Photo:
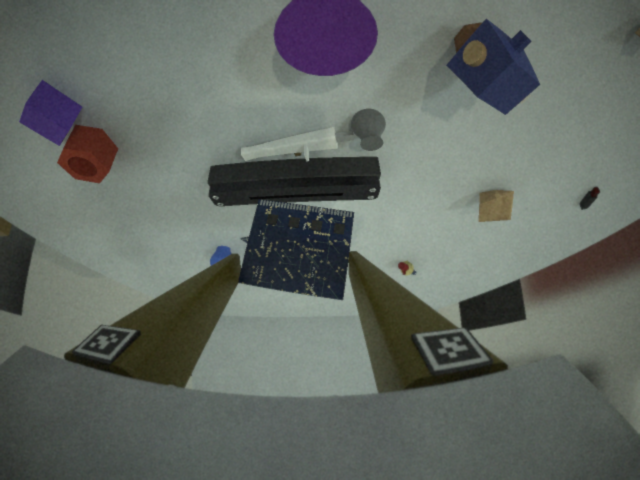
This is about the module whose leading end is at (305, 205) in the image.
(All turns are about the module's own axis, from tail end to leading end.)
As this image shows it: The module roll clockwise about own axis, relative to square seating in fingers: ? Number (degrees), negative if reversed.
0
